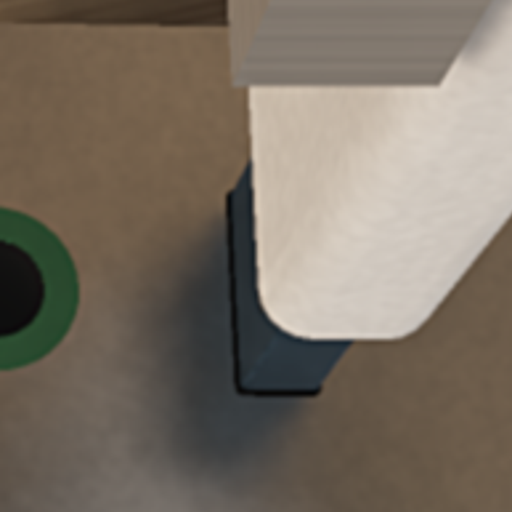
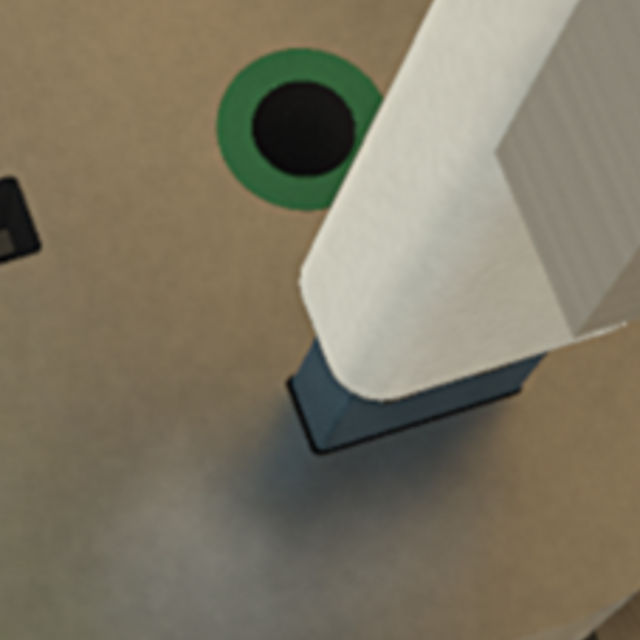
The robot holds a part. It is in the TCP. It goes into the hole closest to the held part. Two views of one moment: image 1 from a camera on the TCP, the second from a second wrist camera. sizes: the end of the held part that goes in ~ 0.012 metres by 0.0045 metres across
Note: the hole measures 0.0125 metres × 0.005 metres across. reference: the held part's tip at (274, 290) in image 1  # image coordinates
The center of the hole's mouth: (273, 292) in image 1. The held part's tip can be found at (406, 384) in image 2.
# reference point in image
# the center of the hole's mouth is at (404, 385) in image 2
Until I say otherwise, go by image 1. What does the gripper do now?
It's lined up and straight, so push it straight in.
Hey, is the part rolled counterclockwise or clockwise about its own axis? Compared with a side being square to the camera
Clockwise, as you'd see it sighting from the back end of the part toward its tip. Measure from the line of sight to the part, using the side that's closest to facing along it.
counterclockwise
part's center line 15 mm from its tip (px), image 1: (354, 163)
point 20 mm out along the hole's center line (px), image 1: (386, 117)
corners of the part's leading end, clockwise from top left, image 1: (230, 190), (308, 191), (319, 391), (239, 390)
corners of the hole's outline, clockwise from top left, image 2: (282, 377), (493, 312), (525, 392), (313, 459)
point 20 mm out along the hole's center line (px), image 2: (515, 218)
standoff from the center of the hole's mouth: 0 mm
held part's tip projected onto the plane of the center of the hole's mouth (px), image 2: (405, 385)
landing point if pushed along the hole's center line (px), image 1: (273, 291)
